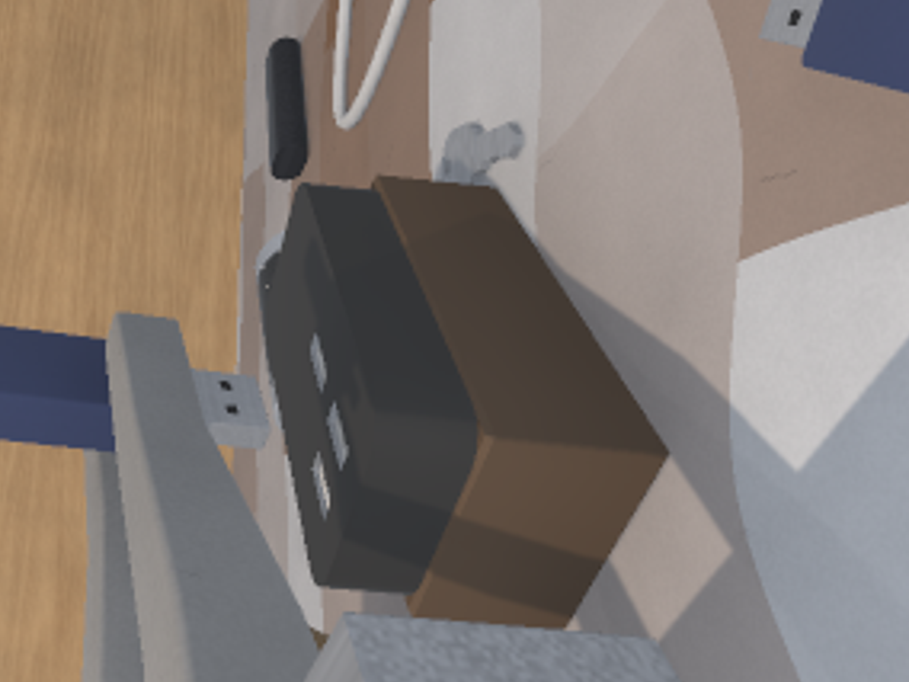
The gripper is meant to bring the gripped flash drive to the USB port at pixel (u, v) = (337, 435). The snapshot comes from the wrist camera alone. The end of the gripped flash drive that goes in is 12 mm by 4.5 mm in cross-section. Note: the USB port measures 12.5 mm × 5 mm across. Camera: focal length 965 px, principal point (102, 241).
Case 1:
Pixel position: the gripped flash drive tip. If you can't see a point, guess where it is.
(259, 412)
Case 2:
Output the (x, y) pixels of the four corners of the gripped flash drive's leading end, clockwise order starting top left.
(256, 375), (272, 429), (262, 450), (248, 396)
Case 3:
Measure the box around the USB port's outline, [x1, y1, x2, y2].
[327, 399, 347, 472]
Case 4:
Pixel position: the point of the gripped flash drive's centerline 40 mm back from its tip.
(4, 381)
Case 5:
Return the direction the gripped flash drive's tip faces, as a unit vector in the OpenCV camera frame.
[0.97, 0.14, 0.17]
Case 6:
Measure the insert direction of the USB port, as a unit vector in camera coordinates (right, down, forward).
[0.99, 0.10, 0.04]
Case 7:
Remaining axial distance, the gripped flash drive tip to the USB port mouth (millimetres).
17.6 mm
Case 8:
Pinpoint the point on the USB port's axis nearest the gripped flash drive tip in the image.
(237, 426)
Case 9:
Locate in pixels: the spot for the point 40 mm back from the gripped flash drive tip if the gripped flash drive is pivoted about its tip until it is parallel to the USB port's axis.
(3, 388)
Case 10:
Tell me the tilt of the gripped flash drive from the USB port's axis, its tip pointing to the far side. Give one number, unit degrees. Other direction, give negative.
+8
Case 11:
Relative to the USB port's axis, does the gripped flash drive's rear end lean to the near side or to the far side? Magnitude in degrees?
near side, 8 degrees
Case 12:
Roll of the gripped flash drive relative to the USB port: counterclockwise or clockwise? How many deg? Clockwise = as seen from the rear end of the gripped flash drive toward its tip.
0 degrees
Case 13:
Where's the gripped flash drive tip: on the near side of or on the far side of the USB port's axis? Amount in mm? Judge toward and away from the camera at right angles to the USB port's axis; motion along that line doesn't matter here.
near side, 16.9 mm
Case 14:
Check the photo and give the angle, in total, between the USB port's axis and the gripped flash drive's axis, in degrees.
8 degrees
